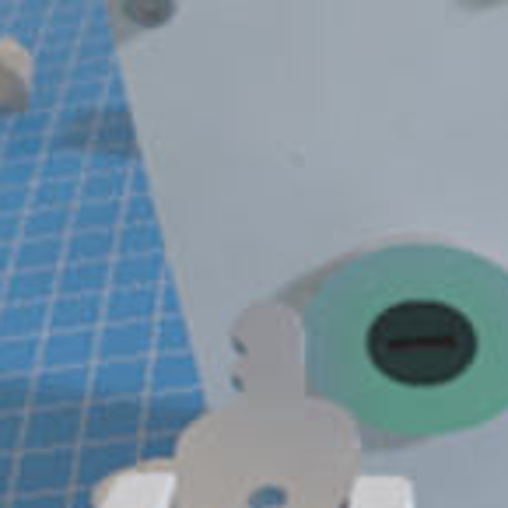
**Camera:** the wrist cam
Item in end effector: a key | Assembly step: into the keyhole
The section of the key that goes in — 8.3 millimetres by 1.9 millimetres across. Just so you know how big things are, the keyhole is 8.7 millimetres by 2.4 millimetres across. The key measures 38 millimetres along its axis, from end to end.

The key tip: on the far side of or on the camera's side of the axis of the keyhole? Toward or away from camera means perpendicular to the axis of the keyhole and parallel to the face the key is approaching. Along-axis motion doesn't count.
camera's side

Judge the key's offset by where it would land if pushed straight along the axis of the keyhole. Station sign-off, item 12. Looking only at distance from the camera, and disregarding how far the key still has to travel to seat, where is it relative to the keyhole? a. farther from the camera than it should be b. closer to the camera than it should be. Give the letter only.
b

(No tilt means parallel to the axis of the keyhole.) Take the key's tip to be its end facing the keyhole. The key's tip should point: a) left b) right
b

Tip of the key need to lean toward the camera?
Yes

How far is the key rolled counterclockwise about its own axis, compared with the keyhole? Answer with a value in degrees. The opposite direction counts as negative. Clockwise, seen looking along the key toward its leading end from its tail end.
-2
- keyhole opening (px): (421, 344)
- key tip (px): (264, 307)
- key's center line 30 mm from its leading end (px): (268, 483)
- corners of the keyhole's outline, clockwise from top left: (386, 339), (455, 333), (457, 348), (388, 354)
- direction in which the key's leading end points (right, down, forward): [-0.20, -0.62, 0.76]
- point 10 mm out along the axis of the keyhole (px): (420, 395)
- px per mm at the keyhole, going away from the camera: 6.2
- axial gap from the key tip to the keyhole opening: 11.9 mm
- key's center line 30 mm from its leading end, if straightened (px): (237, 488)
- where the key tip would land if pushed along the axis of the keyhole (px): (274, 247)
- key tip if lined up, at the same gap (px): (420, 405)
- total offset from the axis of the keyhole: 23.1 mm
